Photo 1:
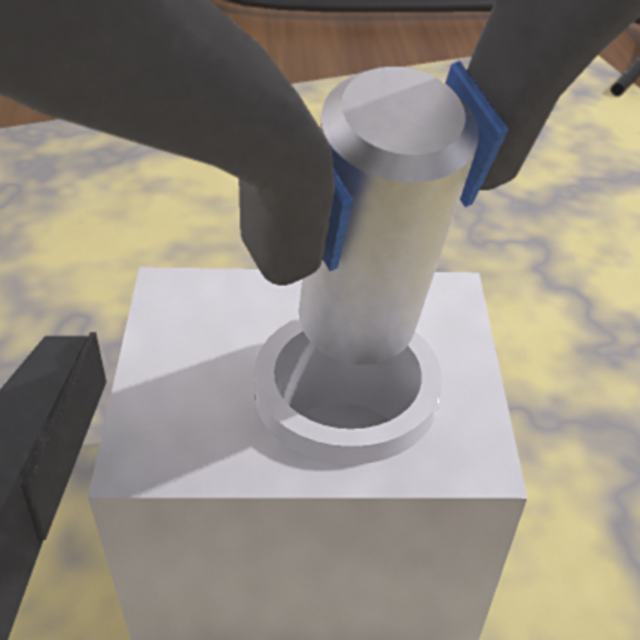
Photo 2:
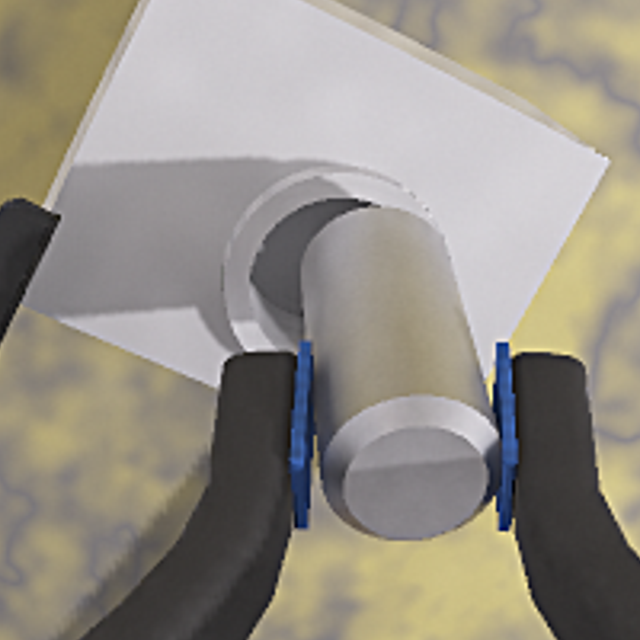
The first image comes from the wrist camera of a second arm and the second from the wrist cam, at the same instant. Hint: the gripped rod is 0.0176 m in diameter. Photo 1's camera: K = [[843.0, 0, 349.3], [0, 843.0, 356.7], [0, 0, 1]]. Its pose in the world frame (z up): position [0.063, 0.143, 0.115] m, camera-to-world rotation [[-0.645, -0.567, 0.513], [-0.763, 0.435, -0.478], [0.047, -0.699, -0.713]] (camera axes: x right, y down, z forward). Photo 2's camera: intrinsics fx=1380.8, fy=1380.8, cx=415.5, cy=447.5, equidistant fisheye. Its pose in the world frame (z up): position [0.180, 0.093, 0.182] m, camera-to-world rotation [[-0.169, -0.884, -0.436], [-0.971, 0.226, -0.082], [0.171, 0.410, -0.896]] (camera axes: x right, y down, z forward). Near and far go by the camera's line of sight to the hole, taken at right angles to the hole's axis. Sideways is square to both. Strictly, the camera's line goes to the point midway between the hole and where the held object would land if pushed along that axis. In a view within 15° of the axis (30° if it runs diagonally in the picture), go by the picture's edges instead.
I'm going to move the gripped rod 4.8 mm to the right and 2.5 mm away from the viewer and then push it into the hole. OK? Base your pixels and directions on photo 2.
Not yet. That move goes the wrong way. Swing the gripped rod's tail end 7.4° to the right and 11.1° toward the viewer, pivoting on its tip. Shift the gripped rod 4.8 mm to the left and 2.5 mm away from the viewer. Then push it straight in.
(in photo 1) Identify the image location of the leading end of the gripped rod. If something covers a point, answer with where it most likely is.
(356, 321)
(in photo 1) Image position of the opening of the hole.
(348, 371)
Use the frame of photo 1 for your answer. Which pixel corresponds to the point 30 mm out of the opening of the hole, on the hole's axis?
(359, 205)
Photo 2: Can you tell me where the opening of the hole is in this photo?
(339, 285)
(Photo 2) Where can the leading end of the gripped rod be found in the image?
(374, 264)
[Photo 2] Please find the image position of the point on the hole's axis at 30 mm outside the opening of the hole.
(375, 374)
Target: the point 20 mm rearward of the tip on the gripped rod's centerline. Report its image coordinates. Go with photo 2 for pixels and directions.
(392, 359)
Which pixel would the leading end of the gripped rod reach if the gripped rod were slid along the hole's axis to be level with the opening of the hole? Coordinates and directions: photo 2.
(367, 251)
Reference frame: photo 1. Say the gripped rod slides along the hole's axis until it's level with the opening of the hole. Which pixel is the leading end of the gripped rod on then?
(354, 347)
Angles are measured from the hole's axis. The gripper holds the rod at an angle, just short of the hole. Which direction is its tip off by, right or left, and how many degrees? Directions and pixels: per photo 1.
Left, 4.8 degrees
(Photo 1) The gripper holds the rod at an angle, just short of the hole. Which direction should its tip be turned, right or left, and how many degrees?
Right, 4.8 degrees
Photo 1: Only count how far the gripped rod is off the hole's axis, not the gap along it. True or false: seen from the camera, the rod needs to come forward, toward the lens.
True
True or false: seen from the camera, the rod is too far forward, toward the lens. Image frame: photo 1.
False
